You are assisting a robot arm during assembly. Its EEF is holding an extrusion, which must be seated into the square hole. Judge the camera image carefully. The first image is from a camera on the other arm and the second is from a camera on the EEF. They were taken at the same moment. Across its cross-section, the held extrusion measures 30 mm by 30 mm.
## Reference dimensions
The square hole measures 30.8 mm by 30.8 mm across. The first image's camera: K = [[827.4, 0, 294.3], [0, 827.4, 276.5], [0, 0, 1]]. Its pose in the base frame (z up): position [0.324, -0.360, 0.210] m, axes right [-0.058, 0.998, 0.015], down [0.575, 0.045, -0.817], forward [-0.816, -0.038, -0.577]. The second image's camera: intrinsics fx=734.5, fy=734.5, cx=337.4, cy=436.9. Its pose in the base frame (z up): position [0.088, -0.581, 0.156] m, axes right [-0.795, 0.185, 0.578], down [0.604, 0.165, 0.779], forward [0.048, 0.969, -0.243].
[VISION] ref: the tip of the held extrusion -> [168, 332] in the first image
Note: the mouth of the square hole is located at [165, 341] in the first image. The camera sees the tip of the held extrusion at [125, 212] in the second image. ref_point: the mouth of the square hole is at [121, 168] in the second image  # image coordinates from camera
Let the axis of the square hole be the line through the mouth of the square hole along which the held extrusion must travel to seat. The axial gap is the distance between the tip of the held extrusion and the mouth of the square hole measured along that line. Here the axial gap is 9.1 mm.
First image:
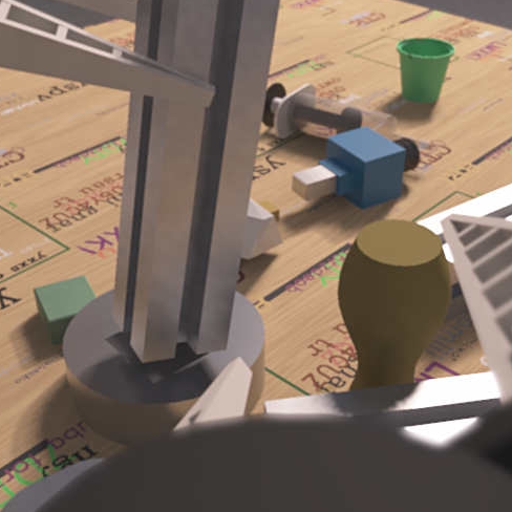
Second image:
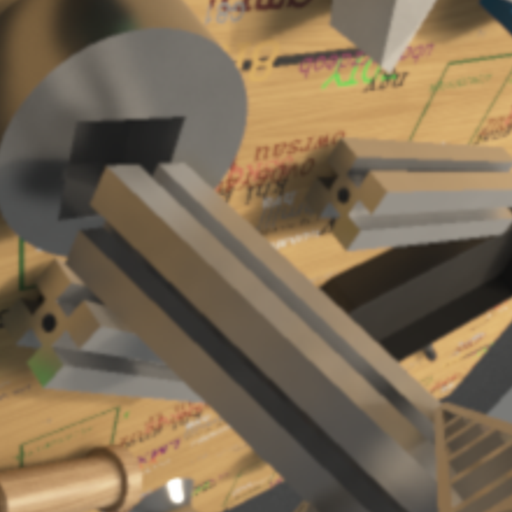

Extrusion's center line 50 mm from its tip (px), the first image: [184, 198]
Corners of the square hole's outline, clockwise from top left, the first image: [104, 339], [175, 304], [226, 343], [154, 383]
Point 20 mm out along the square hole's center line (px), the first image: [160, 296]
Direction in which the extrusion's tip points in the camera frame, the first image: [-0.17, 0.88, 0.44]
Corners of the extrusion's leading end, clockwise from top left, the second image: [106, 166], [185, 163], [141, 250], [64, 264]
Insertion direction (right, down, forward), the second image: [-0.58, -0.78, 0.24]
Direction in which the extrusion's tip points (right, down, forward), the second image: [-0.72, -0.69, 0.11]
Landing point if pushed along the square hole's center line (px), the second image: [108, 188]
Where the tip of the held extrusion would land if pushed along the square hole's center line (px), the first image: [170, 352]
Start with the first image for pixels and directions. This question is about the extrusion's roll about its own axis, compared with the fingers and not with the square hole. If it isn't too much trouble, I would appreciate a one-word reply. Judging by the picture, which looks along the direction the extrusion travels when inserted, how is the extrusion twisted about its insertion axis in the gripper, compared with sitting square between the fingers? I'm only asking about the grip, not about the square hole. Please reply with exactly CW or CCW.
CCW
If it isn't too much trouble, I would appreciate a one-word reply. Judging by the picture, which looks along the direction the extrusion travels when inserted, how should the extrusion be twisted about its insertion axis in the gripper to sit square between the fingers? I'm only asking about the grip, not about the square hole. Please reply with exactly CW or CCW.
CW
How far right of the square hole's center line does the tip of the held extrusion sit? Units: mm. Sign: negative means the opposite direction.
+1
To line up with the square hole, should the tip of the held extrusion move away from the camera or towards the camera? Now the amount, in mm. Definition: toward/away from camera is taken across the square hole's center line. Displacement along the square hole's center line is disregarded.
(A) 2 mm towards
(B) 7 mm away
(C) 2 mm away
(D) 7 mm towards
B
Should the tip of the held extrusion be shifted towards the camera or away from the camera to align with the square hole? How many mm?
Away, 7 mm
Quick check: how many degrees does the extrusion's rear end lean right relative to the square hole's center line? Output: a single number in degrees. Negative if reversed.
+10
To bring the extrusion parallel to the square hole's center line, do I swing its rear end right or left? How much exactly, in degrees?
Left, 10 degrees
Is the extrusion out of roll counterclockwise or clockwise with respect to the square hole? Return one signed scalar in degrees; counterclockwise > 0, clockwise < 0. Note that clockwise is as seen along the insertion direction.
-14
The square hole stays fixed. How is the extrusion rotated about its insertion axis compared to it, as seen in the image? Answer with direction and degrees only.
clockwise 14 degrees
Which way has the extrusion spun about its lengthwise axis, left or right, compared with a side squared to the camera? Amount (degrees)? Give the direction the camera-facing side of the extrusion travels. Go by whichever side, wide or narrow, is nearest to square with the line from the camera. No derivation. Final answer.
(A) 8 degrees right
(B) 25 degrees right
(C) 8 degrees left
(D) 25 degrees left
B
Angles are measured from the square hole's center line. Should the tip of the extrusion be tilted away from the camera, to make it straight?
Yes
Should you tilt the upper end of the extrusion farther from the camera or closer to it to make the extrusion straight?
closer
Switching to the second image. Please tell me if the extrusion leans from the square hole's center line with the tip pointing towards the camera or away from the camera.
Towards
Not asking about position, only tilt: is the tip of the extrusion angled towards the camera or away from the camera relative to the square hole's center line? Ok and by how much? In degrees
Towards, 8 degrees
